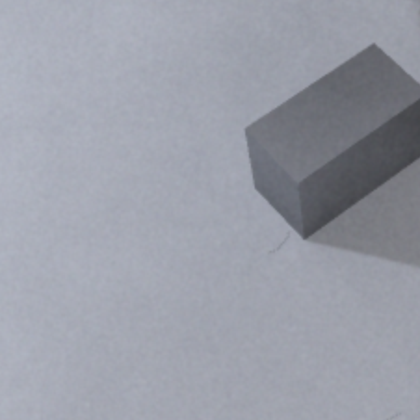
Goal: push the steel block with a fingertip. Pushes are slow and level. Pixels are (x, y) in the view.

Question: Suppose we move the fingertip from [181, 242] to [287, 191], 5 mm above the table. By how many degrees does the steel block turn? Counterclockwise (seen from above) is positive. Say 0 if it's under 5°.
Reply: 0
